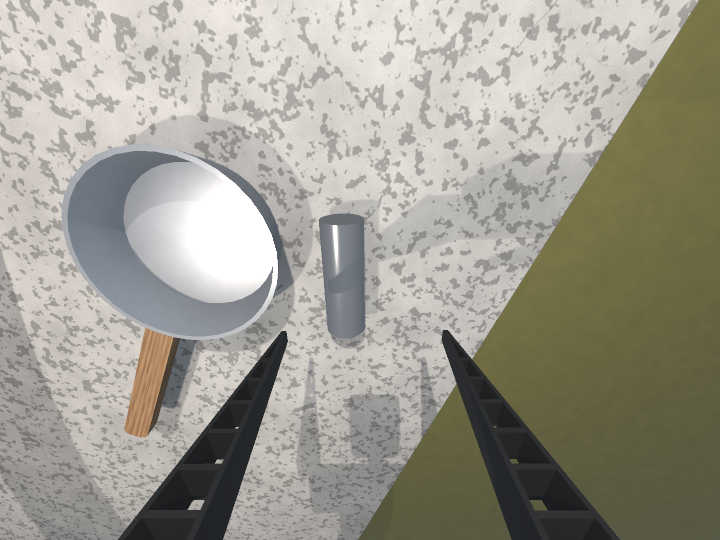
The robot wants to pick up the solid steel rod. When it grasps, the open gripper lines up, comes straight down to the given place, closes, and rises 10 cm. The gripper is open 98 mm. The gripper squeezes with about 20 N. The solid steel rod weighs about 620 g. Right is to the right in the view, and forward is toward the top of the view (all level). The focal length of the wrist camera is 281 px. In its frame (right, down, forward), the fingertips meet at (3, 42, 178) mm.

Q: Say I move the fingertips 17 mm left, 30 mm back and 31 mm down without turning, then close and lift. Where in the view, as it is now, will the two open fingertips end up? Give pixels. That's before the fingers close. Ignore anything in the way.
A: (279, 341) and (405, 340)

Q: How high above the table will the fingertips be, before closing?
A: 43 mm

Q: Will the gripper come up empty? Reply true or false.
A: true
